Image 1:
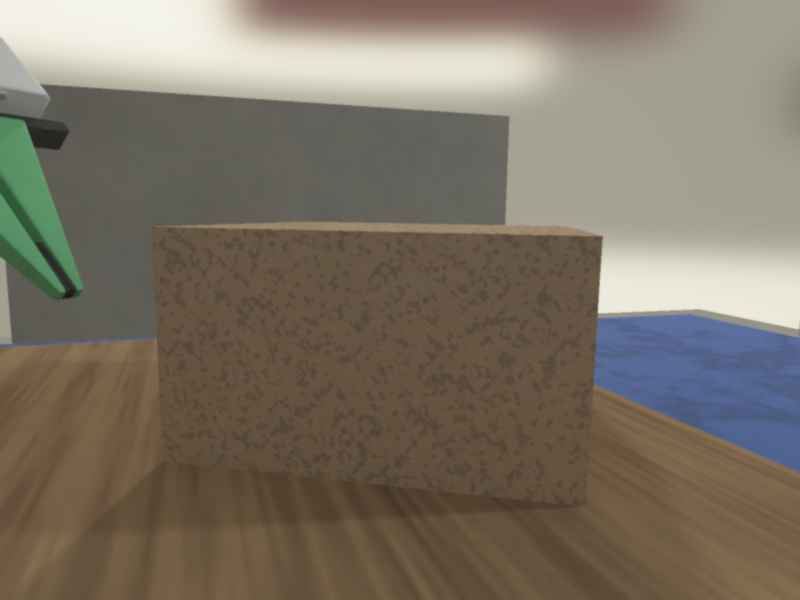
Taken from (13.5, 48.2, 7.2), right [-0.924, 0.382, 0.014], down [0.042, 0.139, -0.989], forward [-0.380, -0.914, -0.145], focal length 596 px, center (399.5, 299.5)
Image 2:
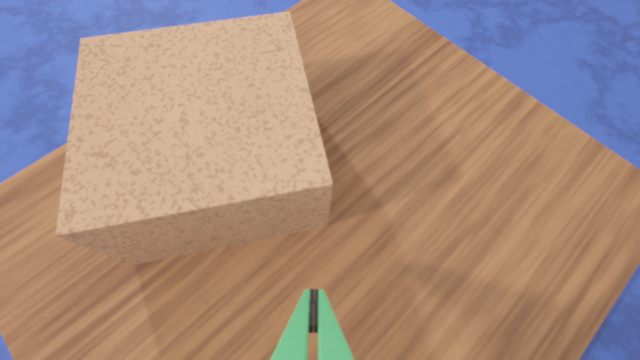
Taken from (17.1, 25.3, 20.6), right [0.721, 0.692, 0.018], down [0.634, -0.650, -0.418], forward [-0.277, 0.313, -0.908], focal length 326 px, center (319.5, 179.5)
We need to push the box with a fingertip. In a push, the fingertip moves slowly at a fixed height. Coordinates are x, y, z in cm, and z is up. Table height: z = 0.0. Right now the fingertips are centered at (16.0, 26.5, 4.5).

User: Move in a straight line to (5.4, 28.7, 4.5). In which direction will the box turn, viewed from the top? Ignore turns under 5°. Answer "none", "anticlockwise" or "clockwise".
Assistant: none

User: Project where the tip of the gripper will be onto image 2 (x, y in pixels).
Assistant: (209, 130)

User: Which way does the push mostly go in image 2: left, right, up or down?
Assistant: up

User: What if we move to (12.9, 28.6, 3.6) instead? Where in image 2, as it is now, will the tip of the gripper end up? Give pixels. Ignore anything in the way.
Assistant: (300, 221)

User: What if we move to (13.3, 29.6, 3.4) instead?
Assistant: (318, 216)
